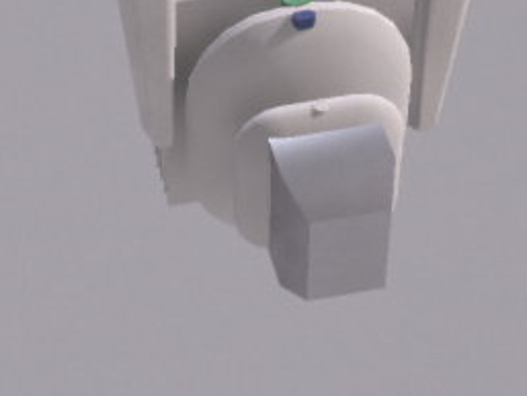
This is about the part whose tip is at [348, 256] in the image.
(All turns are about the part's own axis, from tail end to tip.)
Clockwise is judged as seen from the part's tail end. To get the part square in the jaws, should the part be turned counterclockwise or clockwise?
Counterclockwise
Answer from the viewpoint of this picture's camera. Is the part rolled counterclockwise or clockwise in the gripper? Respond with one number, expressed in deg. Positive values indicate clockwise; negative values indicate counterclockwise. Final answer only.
-8.1
